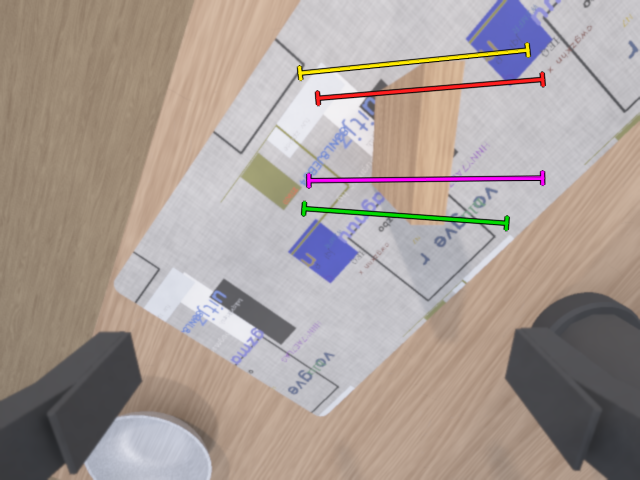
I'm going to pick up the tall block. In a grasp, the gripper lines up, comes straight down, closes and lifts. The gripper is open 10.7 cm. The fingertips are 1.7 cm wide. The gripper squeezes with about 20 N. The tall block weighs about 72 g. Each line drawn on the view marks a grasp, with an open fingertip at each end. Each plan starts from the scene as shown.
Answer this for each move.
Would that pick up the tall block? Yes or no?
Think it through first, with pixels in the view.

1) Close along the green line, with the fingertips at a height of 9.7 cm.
Open fingertips: (304, 208) and (506, 223)
Way in: clear.
The fingers overlap it by 2.3 cm from their tips.
Width at the pads: 1.5 cm
Once gripped, the pads press on it head-on.
Weight: about 72 g
Center of mass: (401, 143), 3.1 cm horizontally from the middle of where it's gripped
The pads can hold that.
Answer: Yes

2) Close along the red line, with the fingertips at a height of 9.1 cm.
Open fingertips: (317, 98) and (542, 79)
Way in: clear.
The fingers overlap it by 2.9 cm from their tips.
Width at the pads: 1.6 cm
Once gripped, the pads press on it head-on.
Weight: about 72 g
Center of mass: (401, 143), 2.8 cm horizontally from the middle of where it's gripped
The pads can hold that.
Answer: Yes
